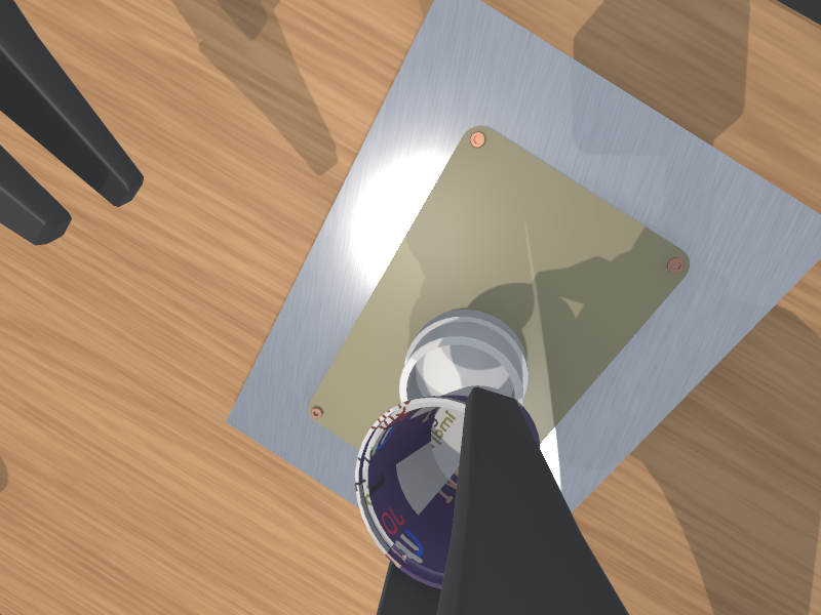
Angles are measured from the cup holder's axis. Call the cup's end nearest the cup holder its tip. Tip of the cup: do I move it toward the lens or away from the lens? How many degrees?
Toward the lens, 14°
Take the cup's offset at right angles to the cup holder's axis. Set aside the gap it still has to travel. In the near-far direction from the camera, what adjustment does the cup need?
Move it nearer the camera.
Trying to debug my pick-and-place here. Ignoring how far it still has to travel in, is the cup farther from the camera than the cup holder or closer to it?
Farther
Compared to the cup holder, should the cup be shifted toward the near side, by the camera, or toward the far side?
Toward the near side, 3.0 mm.
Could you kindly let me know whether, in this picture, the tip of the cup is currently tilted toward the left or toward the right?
The tip is tilted toward the right.
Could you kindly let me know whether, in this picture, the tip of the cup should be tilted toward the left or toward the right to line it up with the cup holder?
The tip should be tilted toward the left.
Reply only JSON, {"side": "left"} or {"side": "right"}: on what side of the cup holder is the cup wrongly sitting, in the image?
{"side": "right"}
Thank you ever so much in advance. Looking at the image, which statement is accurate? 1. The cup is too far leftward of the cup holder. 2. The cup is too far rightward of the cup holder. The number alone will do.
2
